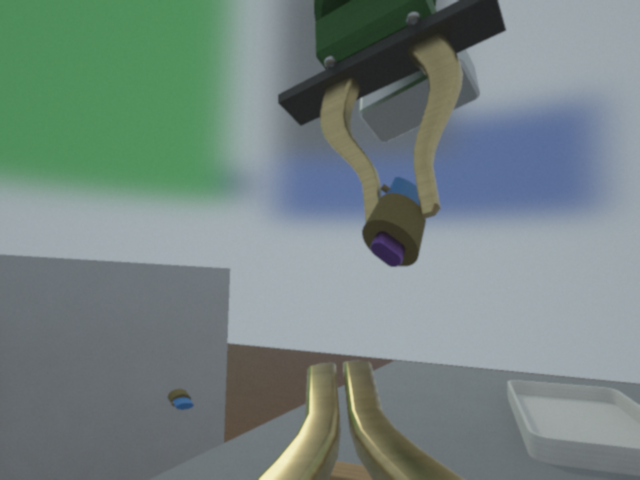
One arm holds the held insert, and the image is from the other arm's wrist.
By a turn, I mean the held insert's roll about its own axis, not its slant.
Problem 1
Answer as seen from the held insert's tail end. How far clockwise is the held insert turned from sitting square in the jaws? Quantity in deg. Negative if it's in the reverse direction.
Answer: 30

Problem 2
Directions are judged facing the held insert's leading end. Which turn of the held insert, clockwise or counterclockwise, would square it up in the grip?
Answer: Clockwise

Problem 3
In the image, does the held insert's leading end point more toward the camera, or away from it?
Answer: Toward
